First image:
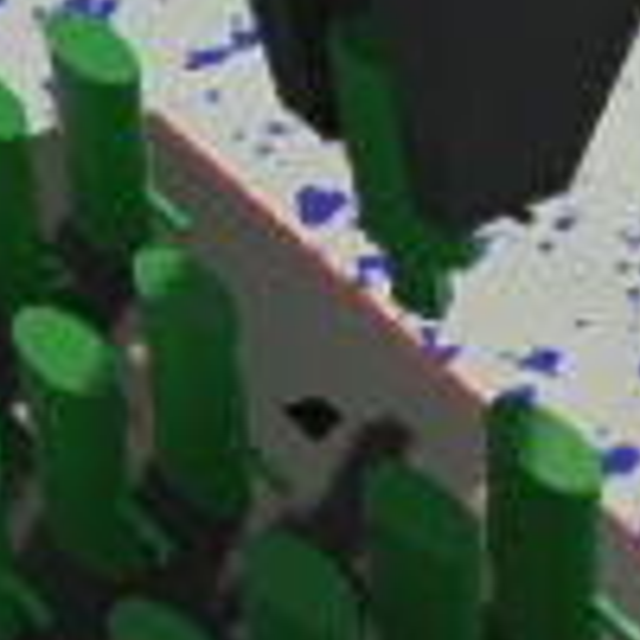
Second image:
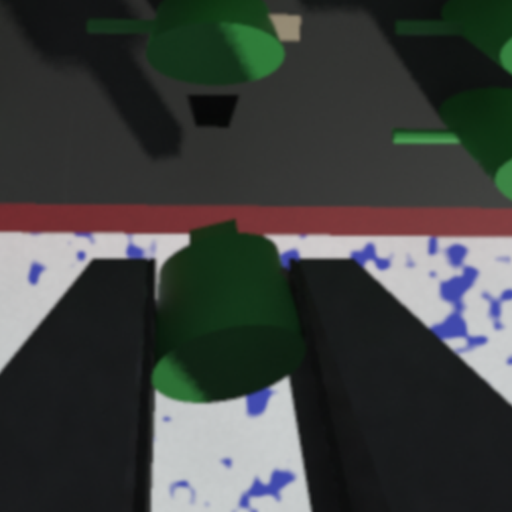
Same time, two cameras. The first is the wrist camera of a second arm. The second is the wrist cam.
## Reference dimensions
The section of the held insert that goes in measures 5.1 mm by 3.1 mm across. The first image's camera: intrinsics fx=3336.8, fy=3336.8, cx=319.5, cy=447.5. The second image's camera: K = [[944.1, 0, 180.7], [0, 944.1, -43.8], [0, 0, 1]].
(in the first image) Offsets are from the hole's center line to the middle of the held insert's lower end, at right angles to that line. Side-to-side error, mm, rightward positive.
10 mm
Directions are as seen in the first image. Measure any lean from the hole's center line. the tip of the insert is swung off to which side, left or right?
right
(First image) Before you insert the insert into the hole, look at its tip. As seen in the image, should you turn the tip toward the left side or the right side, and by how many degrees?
The left side, 4 degrees
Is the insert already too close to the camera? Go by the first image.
No
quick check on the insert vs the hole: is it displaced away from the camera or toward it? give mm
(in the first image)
away from the camera, 7 mm
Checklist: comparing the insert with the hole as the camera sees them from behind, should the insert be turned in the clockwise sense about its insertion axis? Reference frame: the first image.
Yes
